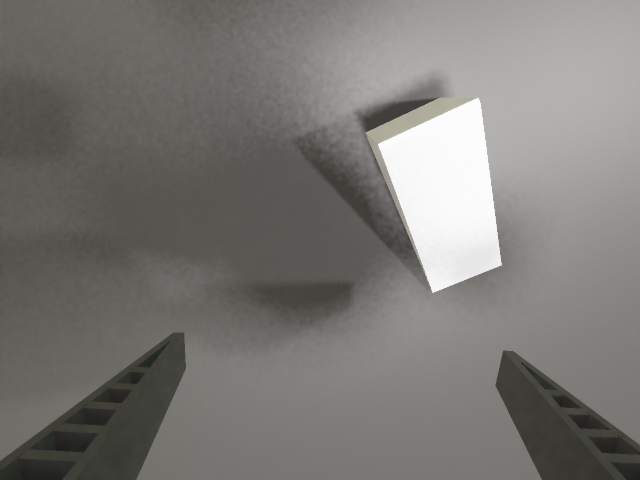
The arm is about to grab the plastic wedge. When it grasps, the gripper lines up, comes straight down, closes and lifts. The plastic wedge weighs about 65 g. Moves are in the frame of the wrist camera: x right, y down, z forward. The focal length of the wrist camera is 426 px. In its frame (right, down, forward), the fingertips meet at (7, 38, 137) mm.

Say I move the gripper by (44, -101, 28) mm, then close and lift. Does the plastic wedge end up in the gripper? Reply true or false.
false

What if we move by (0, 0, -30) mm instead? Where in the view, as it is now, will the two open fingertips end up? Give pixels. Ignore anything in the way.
(147, 382) and (549, 404)

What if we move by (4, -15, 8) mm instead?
(203, 300) and (500, 316)

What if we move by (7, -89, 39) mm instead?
(233, 110) and (477, 124)

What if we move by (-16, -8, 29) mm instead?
(166, 310) and (425, 325)

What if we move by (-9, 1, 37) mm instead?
(191, 330) and (439, 344)

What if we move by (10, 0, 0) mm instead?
(214, 350) and (528, 368)

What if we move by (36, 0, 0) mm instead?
(296, 350) and (610, 368)

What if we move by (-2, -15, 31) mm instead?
(205, 293) and (462, 307)
